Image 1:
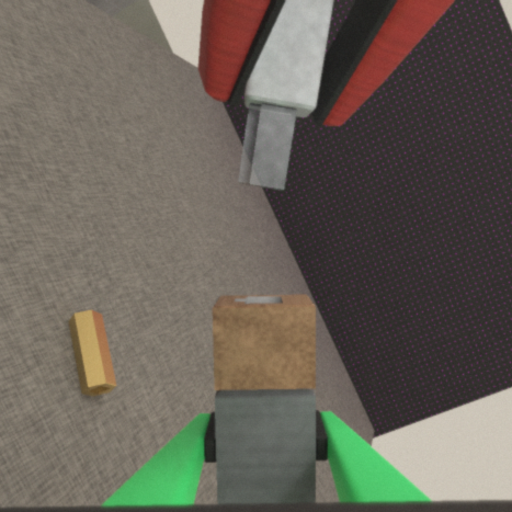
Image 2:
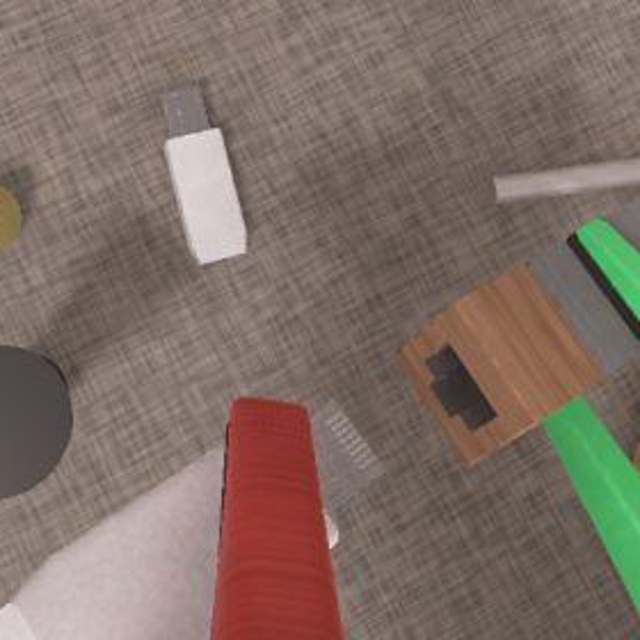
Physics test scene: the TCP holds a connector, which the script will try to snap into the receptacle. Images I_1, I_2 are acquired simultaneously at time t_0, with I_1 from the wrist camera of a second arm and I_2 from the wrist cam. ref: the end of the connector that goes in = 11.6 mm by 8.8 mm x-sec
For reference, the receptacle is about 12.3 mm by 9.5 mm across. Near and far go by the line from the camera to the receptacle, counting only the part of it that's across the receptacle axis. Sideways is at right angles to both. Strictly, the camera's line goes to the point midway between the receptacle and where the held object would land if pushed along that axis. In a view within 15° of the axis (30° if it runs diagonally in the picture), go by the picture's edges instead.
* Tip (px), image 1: (265, 187)
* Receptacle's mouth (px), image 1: (263, 299)
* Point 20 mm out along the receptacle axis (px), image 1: (262, 198)
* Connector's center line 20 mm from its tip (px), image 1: (282, 81)
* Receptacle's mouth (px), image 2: (459, 387)
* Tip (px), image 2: (347, 443)
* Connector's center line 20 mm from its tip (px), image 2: (249, 516)
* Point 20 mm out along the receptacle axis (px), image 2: (362, 449)
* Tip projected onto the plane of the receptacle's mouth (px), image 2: (455, 376)
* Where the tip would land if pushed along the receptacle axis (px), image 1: (267, 298)
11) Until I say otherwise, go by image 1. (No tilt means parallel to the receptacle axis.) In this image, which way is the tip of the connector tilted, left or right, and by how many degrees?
Left, 9.8 degrees
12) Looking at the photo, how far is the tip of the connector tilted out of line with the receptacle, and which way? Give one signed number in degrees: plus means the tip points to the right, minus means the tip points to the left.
-9.8°
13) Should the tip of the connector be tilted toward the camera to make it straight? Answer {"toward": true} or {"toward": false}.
{"toward": true}
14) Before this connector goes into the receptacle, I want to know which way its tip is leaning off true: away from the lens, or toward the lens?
Away from the lens
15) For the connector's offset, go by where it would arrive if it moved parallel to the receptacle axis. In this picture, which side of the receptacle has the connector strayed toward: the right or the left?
It has strayed toward the right.
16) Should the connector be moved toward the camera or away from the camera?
toward the camera
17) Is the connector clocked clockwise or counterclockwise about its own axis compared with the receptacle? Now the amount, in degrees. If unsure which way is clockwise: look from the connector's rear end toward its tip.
1.9 degrees counterclockwise
